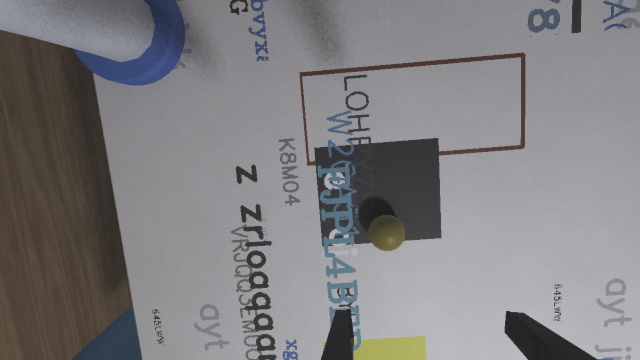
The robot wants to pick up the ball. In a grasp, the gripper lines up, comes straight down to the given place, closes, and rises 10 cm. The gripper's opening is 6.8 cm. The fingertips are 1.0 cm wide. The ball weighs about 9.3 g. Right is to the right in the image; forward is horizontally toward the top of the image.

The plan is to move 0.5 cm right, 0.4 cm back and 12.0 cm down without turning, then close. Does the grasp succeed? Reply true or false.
false

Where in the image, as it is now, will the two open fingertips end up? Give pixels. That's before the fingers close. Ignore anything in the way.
[348, 240] and [434, 241]

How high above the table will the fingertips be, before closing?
4.0 cm

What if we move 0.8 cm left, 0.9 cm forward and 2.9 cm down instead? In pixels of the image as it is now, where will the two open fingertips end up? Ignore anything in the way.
[331, 271] and [461, 273]

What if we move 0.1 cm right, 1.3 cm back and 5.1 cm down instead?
[346, 292] and [460, 293]

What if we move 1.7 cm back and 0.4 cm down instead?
[349, 348] and [497, 350]

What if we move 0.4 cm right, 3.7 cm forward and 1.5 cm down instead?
[357, 228] and [503, 229]
